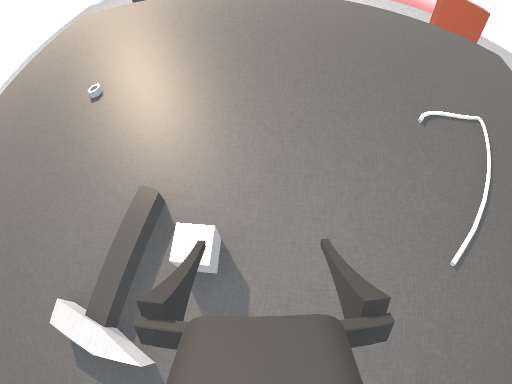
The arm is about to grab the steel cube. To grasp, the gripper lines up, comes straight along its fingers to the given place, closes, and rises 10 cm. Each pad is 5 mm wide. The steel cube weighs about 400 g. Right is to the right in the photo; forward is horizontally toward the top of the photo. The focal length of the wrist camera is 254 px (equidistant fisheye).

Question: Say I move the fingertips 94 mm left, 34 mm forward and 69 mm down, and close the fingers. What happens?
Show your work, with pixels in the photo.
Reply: Open fingertips: (133, 228) and (200, 229)
Their height above the table: 29 mm
Way in: a finger hits the steel cube at (201, 237).
Answer: A finger hits the steel cube on the way in.
